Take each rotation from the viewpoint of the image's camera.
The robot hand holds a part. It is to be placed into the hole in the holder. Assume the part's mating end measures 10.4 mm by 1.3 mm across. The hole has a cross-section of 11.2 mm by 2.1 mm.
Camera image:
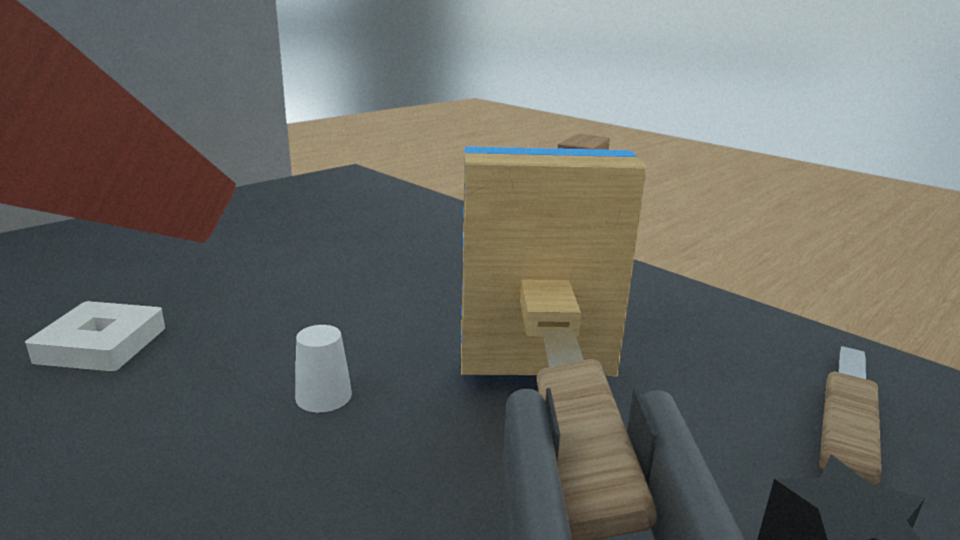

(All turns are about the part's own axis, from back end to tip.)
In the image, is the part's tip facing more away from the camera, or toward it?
Away
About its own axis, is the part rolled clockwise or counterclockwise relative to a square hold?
Counterclockwise
